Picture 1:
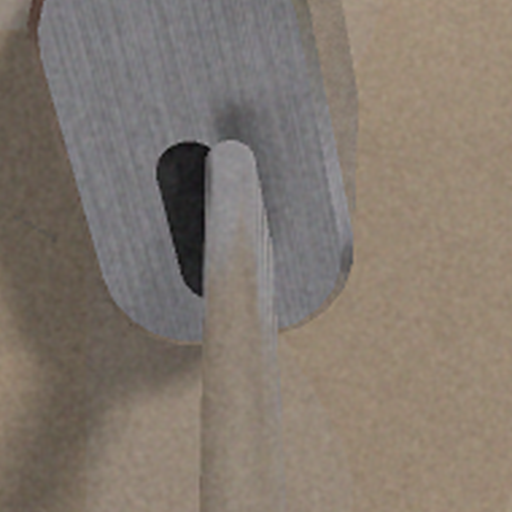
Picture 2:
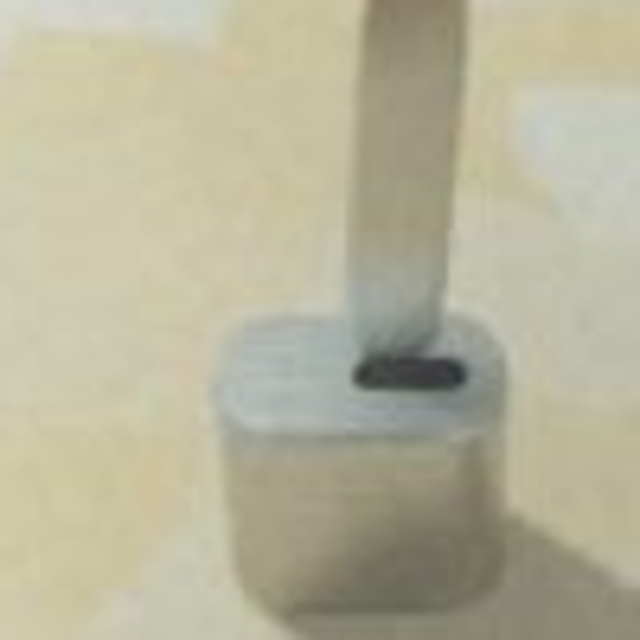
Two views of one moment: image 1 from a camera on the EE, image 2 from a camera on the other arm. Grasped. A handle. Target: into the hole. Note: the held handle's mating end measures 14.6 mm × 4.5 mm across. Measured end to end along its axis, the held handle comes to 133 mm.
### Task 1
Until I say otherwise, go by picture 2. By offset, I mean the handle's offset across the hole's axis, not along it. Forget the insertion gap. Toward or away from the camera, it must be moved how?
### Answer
Toward the camera

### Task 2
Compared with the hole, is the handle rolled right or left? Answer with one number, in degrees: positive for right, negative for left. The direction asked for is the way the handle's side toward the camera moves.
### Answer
-2

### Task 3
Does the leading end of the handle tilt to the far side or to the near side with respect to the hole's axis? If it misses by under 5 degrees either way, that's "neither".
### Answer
neither

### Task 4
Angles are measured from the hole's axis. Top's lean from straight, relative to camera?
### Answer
4° away from the camera.

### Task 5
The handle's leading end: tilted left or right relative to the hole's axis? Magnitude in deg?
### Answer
4 degrees left

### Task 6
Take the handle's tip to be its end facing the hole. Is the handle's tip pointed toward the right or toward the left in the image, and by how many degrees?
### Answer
Toward the left, 4°
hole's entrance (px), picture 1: (202, 222)
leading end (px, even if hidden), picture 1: (240, 191)
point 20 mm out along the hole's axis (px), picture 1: (181, 323)
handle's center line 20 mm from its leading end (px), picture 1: (242, 303)
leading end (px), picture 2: (389, 350)
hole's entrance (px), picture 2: (409, 374)
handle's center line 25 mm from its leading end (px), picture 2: (399, 212)
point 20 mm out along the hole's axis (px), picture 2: (407, 271)
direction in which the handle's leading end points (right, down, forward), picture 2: [0.00, 0.82, 0.58]
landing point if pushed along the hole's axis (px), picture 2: (389, 352)
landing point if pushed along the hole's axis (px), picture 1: (240, 189)

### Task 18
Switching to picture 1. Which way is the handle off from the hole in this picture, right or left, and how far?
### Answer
Right, 2.9 mm

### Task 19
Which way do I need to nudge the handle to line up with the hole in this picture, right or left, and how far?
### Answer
Left, 2.9 mm
